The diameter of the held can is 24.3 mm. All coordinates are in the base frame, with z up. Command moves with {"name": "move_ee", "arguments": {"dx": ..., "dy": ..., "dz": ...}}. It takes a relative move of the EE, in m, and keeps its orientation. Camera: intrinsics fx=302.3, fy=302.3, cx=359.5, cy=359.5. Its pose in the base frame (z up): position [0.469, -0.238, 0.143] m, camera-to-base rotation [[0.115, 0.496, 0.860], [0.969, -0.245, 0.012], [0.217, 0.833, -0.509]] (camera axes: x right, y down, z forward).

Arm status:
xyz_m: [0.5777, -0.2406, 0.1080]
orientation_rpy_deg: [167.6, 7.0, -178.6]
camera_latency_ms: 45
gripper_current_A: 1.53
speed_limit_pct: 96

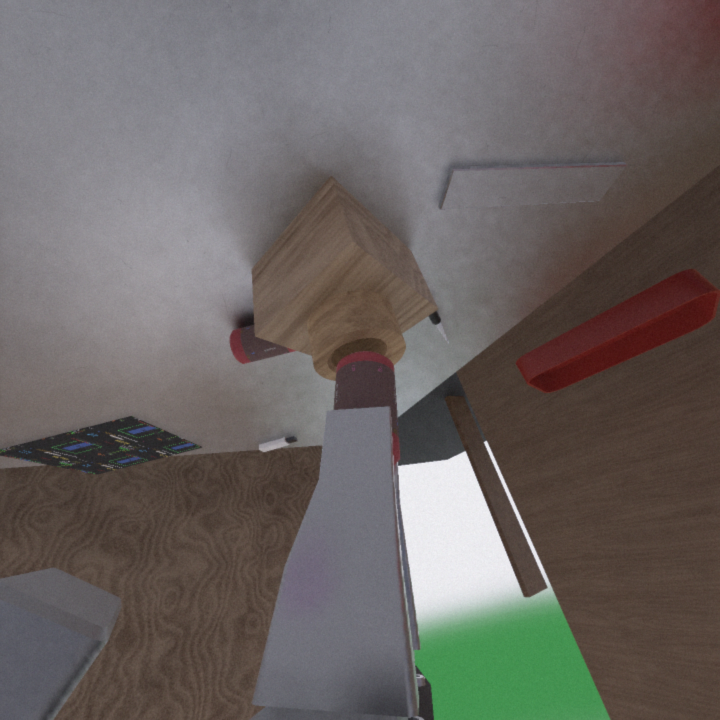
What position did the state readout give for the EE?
[0.5777, -0.2406, 0.1080]
